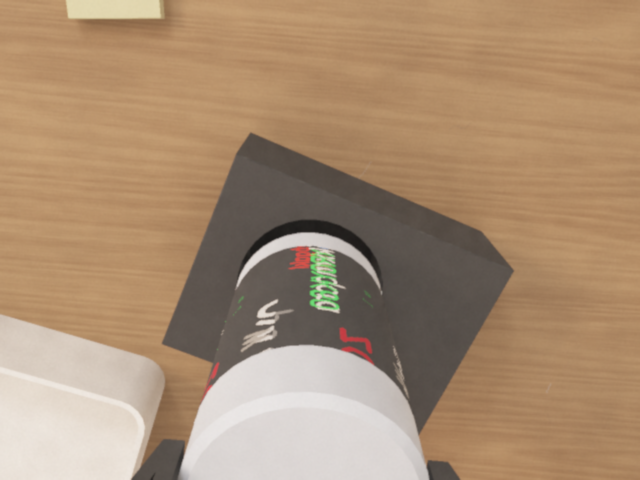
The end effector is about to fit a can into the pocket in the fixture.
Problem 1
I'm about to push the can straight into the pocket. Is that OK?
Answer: Yes. It's lined up and straight, so slide it straight in.
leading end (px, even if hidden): (308, 299)
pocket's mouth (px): (309, 289)
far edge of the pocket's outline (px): (307, 353)
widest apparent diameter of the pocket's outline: 146 px
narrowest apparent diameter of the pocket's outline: 134 px
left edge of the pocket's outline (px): (236, 287)
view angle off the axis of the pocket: 24°
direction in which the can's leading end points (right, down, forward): [-0.01, -0.32, 0.95]
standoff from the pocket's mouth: 8 mm
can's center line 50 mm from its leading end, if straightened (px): (306, 374)
